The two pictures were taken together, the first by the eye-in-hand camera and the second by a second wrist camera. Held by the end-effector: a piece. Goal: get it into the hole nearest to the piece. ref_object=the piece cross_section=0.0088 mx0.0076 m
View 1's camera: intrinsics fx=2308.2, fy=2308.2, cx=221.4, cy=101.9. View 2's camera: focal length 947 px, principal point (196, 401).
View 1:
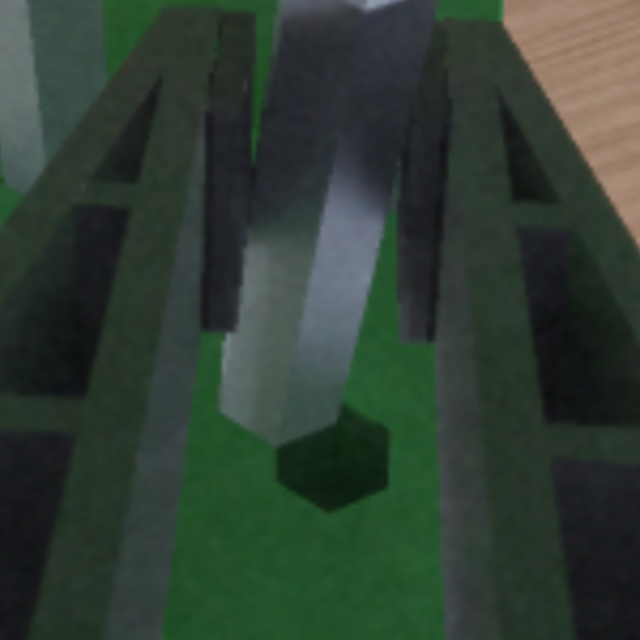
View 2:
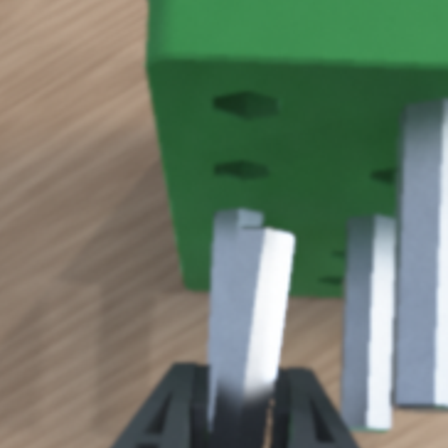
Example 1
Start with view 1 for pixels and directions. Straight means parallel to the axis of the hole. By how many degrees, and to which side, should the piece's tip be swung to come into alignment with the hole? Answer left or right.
5 degrees, right
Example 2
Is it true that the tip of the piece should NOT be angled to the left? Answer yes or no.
yes
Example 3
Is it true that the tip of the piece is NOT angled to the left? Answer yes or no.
no
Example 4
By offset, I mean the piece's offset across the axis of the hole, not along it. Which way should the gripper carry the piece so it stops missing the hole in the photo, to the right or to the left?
It should carry it to the right.
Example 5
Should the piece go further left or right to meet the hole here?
right
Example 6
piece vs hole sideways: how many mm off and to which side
3.7 mm, left
